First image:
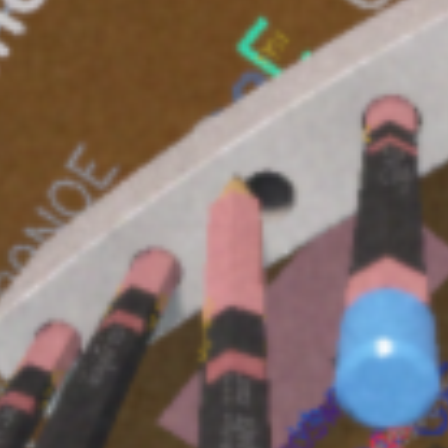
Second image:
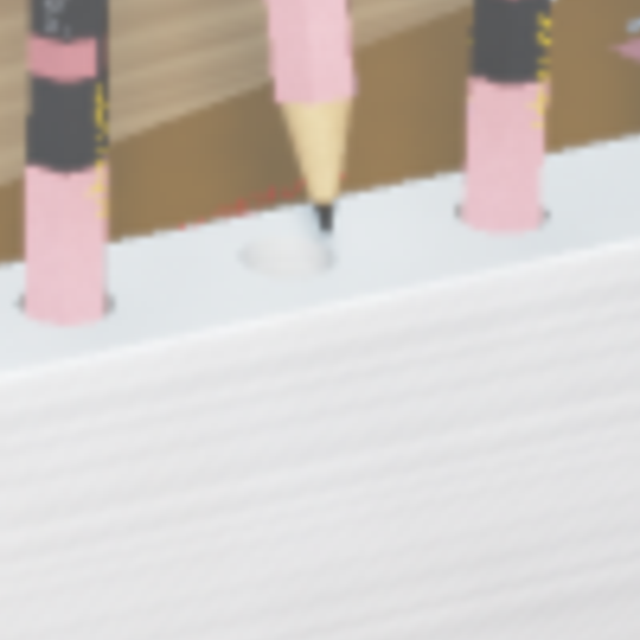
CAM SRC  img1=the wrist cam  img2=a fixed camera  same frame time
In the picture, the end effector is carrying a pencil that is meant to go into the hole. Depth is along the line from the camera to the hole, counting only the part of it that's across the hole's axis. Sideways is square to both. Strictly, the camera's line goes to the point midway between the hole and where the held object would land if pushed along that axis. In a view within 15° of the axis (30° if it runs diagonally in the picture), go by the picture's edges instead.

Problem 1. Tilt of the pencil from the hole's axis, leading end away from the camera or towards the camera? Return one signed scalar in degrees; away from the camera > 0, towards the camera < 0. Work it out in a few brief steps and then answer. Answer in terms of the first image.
If it were straight, the pencil would be seen about 19° from end-on
It's seen about 25° from end-on
Its rear end leans 25 - 19 = 6° away from the camera, so its leading end points towards the camera
So: -6
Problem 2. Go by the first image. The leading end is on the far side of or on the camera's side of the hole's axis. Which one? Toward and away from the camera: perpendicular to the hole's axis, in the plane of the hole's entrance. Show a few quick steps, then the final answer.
The first image: leading end at [236, 175], hole at [267, 197]
The second image: leading end at [326, 232], hole at [287, 257]
Let g be the gap along the axis, d the offset away from the first image's camera, and s the offset to the right in the first image
s ≈ -7.0 mm
In the first image it looks -2.1 mm out along the axis: 0.33 g + 0.94 d + 0.05 s = -2.1
In the second image it looks 2.9 mm out along the axis: 0.9 g + 0.39 d + 0.2 s = 2.9
Solving: g = 6.6 mm, d = -4.2 mm
So: Camera's side
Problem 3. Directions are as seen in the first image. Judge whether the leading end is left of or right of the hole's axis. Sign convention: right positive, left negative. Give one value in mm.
-7.0
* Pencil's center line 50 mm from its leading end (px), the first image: [234, 322]
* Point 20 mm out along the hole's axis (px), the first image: [254, 232]
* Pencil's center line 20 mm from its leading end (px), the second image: [312, 57]
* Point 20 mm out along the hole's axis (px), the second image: [292, 94]
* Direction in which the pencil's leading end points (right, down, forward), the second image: [0.11, 0.96, 0.25]
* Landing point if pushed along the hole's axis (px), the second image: [325, 285]
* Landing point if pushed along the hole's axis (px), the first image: [241, 166]
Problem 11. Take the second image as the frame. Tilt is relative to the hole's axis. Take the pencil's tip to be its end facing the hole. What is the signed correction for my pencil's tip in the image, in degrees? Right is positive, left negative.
-6°
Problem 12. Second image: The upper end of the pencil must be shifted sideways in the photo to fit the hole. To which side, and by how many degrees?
Right, 6°
